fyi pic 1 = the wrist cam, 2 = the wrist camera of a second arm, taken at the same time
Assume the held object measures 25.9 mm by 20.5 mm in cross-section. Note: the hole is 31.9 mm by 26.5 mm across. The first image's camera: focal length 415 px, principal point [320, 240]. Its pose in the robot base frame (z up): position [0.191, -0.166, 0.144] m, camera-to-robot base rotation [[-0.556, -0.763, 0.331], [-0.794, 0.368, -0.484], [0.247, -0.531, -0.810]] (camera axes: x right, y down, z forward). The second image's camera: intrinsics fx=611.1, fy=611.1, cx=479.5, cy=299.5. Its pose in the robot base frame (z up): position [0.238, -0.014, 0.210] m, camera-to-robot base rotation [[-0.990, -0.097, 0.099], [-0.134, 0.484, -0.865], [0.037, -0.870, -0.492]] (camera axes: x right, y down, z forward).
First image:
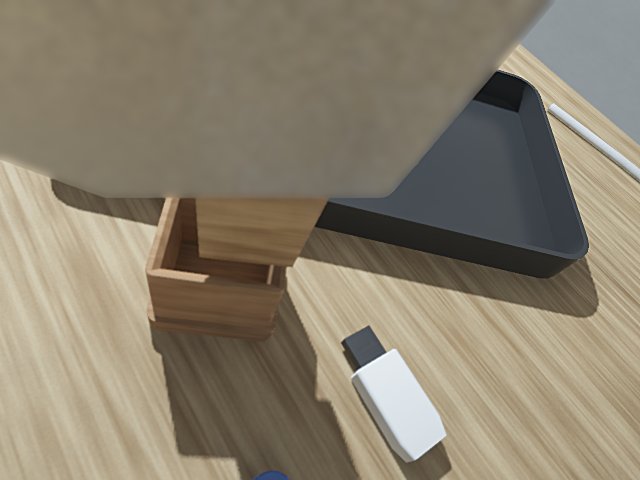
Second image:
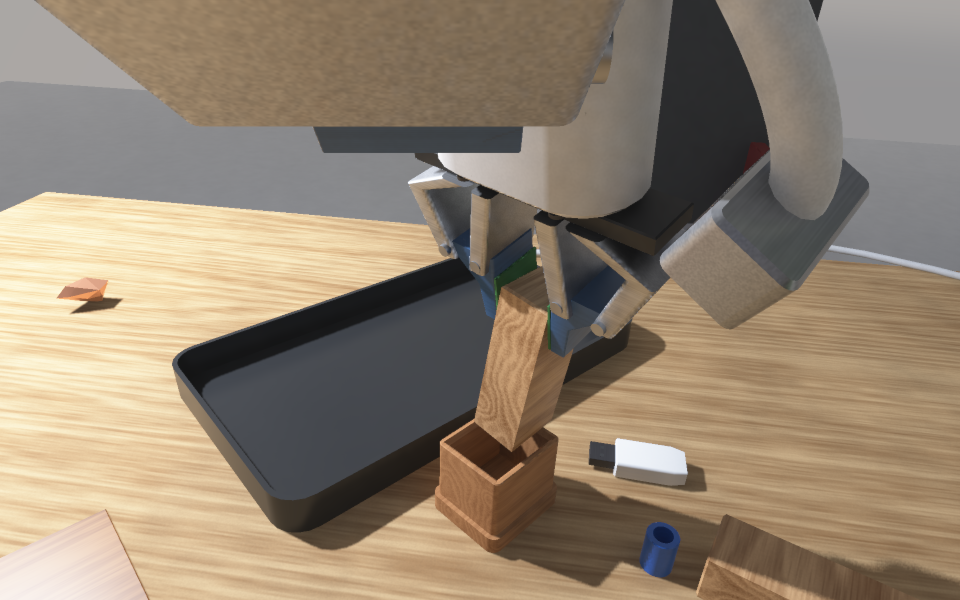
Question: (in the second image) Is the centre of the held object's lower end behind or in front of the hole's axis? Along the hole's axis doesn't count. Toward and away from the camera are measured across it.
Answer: behind
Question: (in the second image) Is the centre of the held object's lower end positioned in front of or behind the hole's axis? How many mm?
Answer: behind, 5.2 mm
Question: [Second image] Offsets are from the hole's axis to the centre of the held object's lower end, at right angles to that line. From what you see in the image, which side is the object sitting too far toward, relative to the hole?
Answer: The right
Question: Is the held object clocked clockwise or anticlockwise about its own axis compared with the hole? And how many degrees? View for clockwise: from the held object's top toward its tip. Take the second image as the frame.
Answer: anticlockwise, 2 deg
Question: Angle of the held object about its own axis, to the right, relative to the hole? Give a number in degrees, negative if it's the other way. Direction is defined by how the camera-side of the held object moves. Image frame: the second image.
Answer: 2
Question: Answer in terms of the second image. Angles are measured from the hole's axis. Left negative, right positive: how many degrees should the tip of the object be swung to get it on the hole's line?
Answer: 7°
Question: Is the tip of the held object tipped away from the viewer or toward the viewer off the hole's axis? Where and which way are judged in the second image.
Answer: away
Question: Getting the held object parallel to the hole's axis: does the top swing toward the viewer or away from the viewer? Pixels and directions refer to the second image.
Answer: away
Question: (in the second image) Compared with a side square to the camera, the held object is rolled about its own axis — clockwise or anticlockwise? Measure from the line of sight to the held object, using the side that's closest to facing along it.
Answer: clockwise
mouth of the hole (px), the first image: [225, 235]
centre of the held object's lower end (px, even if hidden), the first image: [250, 230]
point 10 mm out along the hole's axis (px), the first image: [227, 216]
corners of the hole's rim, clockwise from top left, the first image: [179, 192], [281, 209], [273, 282], [159, 265]
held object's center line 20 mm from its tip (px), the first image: [257, 197]
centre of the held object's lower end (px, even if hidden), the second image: [512, 422]
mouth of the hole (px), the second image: [499, 439]
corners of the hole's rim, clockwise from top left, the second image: [449, 442], [502, 407], [549, 437], [497, 477]
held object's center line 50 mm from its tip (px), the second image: [536, 329]
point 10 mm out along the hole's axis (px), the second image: [501, 421]
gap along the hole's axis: 5.4 mm
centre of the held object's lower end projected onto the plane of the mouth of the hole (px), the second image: [512, 432]
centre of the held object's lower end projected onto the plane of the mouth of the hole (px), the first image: [248, 240]
